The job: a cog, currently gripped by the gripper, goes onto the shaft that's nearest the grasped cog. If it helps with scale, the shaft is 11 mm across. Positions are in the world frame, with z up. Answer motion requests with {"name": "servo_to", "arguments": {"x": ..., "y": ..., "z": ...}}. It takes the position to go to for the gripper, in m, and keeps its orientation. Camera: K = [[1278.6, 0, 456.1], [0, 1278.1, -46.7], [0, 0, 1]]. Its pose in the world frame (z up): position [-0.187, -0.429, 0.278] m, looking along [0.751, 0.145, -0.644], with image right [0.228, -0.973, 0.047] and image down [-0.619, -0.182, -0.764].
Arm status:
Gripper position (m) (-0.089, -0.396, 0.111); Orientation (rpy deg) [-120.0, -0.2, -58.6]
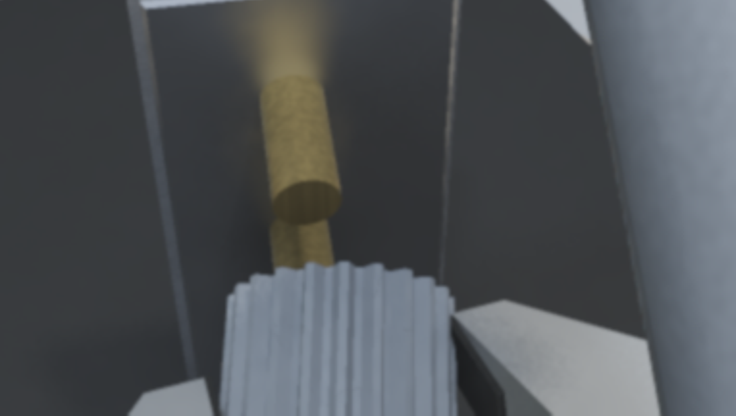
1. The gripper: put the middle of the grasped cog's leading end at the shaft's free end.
{"name": "servo_to", "arguments": {"x": -0.074, "y": -0.386, "z": 0.113}}
